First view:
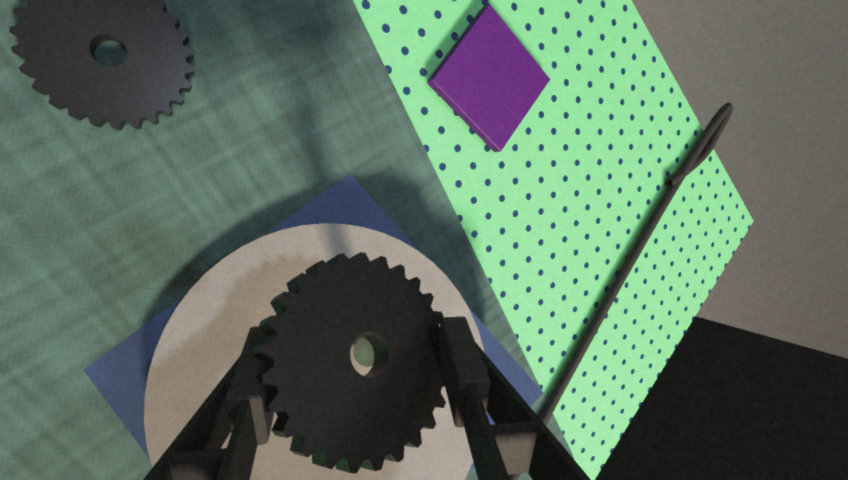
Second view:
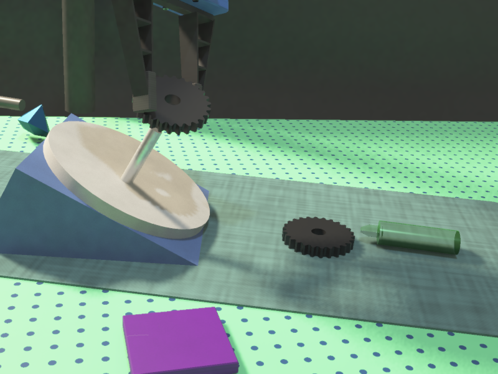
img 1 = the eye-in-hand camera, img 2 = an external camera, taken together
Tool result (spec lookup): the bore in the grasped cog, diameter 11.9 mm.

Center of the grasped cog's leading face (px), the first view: [356, 356]
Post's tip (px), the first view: [368, 351]
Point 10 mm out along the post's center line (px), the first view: [368, 351]
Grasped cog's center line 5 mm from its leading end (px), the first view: [364, 355]
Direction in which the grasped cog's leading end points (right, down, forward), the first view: [-0.58, 0.29, 0.76]
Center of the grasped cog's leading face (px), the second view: [170, 108]
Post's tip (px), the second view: [156, 129]
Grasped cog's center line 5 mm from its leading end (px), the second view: [171, 103]
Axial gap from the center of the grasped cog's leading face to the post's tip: 18.8 mm
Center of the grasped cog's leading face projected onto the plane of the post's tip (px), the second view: [158, 129]
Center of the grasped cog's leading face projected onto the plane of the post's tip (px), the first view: [356, 356]
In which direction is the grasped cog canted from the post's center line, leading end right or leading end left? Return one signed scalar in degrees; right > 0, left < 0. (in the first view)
-28
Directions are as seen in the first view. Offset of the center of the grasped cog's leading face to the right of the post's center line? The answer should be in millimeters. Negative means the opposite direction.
-3.7
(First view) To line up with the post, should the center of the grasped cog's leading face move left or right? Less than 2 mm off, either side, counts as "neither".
Right
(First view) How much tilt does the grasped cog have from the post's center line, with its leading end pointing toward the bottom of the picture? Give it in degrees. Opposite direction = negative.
5
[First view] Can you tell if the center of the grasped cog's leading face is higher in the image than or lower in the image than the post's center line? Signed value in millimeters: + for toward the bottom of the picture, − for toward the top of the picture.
1.5
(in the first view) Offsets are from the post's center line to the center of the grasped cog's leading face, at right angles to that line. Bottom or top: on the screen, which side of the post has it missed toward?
bottom
